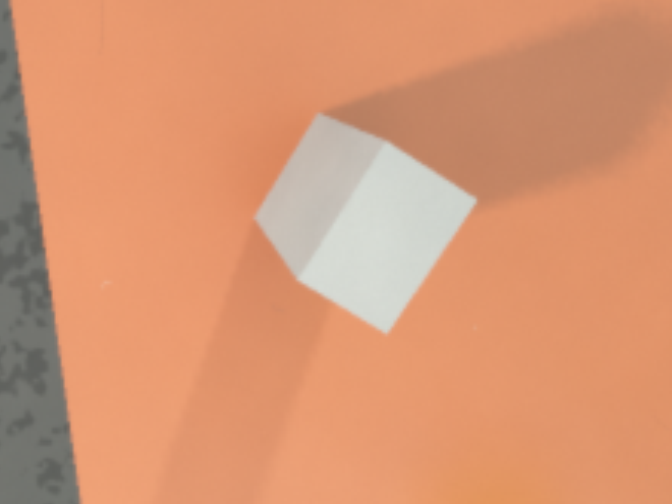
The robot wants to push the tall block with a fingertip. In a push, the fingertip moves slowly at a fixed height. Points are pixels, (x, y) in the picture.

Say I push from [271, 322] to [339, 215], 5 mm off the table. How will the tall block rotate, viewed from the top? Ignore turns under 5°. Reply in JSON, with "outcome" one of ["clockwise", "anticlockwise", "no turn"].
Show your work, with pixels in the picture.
In the picture, it goes mostly up.
The center of mass is at [348, 210]. Projected to the push's height, it's at [322, 189].
The push's line passes right of the center of mass.
Pushing up, right of the center of mass, turns it counterclockwise.
Answer: {"outcome": "anticlockwise"}
